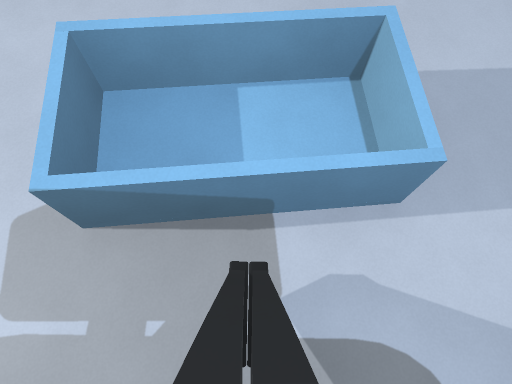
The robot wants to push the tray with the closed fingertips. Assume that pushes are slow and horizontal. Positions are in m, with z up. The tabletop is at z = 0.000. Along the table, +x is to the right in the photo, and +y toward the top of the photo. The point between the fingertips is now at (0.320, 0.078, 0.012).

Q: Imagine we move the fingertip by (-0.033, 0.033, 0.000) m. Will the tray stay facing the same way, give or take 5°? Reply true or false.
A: false

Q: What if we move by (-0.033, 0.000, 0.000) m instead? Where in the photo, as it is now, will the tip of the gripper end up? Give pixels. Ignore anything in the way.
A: (129, 280)
